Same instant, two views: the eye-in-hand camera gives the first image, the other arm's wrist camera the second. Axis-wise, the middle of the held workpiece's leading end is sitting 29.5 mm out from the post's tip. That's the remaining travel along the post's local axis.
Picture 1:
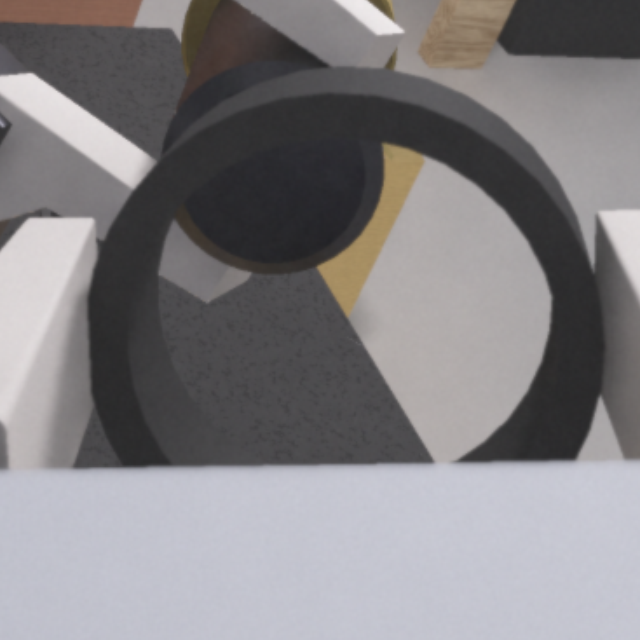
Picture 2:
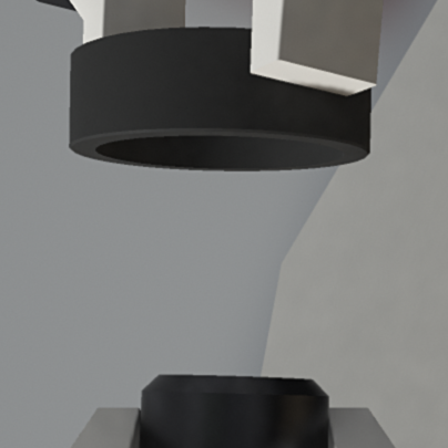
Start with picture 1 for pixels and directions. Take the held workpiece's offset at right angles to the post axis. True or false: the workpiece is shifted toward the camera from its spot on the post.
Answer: False
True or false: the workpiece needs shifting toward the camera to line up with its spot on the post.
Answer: True
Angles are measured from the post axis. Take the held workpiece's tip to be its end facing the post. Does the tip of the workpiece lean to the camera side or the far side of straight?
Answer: It leans to the far side, by 4°.
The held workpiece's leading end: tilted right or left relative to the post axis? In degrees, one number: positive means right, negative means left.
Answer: 5
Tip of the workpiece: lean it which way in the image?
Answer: Left
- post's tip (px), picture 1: (271, 175)
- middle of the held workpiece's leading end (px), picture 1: (353, 300)
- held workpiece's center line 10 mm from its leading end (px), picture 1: (343, 341)
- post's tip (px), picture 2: (235, 377)
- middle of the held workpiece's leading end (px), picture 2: (219, 154)
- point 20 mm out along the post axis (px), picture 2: (240, 216)
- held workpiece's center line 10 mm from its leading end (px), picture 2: (221, 78)
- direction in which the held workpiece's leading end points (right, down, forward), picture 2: [-0.02, 1.00, 0.02]
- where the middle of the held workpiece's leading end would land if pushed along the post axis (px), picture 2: (212, 377)
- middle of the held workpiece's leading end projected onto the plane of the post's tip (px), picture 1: (350, 188)
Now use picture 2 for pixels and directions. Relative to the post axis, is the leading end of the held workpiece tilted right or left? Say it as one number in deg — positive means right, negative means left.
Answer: 1
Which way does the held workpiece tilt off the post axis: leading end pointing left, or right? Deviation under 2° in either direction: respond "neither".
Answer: neither
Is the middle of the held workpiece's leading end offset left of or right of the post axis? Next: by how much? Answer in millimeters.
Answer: left, 3 mm
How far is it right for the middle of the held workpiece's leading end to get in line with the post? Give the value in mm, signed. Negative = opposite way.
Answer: 3
